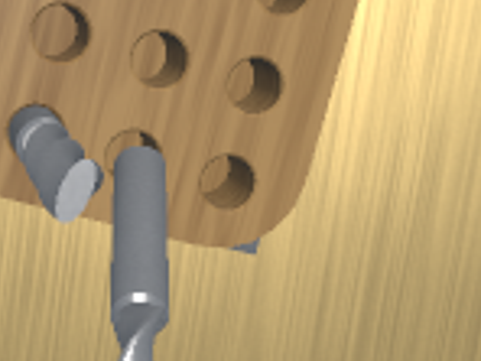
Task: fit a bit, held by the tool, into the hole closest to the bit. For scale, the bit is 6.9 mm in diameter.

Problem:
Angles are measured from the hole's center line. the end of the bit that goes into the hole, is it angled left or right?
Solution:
right

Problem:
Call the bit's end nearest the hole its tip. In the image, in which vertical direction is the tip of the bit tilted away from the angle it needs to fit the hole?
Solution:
Up

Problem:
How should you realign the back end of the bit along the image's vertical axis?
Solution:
Tilt it up
